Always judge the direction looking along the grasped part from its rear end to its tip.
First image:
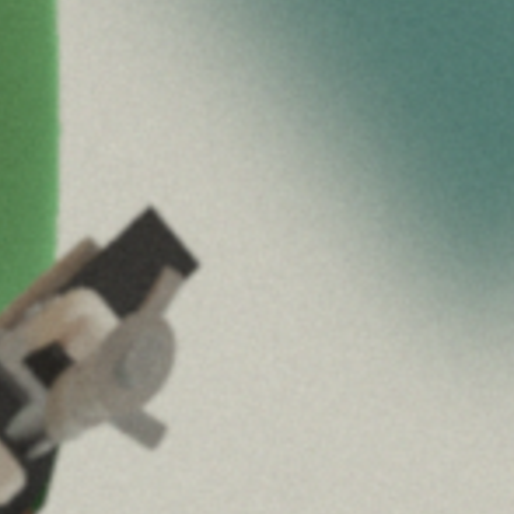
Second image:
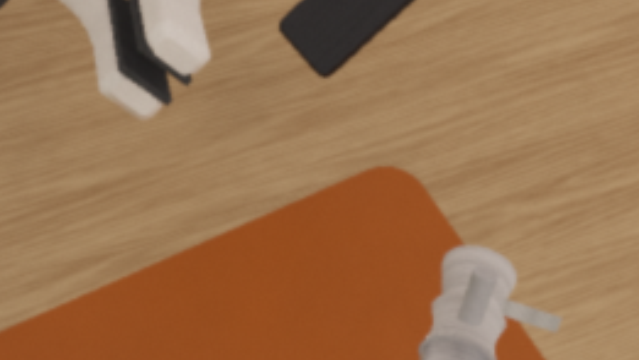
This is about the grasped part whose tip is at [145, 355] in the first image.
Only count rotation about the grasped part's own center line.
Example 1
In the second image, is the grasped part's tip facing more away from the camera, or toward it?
away
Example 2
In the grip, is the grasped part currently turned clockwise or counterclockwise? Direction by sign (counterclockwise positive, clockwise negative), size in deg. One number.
-16
